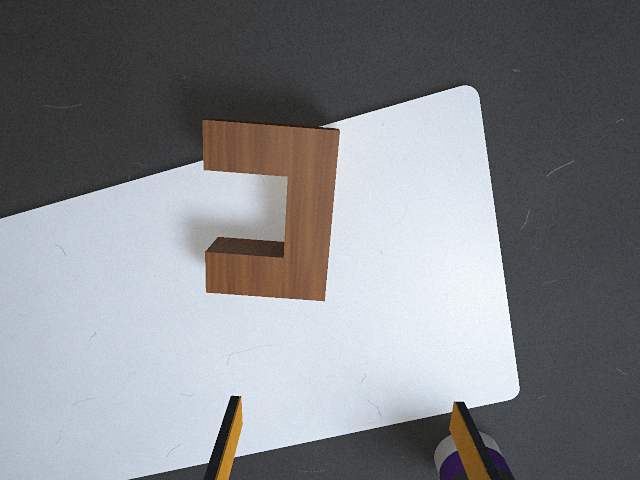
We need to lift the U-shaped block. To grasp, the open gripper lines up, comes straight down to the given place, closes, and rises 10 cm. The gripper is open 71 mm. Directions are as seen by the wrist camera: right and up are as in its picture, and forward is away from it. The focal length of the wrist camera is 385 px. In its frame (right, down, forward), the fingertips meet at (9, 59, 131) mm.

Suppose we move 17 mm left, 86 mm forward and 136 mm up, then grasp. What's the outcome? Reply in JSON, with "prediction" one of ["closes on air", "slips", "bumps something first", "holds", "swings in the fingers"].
{"prediction": "closes on air"}

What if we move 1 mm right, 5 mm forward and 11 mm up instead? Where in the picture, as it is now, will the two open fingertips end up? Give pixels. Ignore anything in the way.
(249, 373) and (450, 378)

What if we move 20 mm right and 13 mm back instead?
(300, 429) and (533, 435)
